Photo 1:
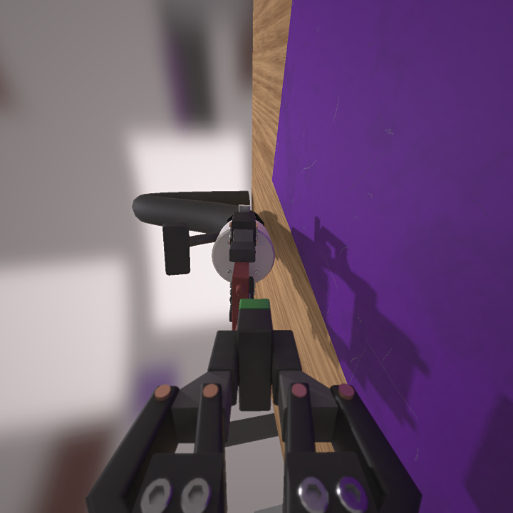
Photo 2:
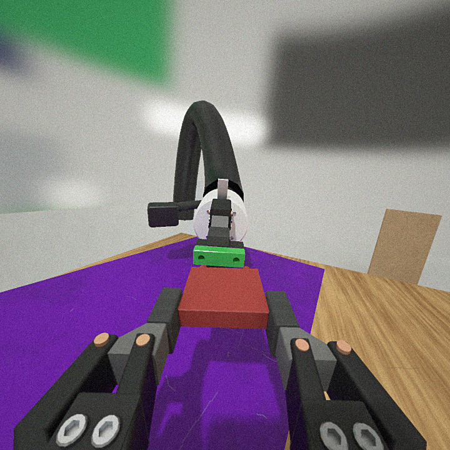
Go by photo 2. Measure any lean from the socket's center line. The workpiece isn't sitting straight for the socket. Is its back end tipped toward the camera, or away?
Toward
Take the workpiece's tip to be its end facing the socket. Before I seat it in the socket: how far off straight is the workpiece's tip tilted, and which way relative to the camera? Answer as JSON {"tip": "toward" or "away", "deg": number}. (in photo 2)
{"tip": "away", "deg": 2}
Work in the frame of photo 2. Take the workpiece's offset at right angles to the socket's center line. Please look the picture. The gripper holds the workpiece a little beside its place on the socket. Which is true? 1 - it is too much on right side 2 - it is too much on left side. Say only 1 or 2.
1
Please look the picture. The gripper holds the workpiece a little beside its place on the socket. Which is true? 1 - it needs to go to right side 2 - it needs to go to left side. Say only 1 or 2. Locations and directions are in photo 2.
2
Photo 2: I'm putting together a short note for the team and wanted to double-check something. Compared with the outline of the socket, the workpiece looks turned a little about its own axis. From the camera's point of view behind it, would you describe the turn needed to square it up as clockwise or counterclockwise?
Clockwise
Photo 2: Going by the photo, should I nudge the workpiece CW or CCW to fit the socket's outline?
Nudge it 2° CW.
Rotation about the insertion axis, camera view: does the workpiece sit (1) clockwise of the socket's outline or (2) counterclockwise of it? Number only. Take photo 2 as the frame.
2
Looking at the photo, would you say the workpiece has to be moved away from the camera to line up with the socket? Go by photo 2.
Yes
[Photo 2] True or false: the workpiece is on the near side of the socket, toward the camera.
True
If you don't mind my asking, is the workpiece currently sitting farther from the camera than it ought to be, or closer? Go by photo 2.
closer
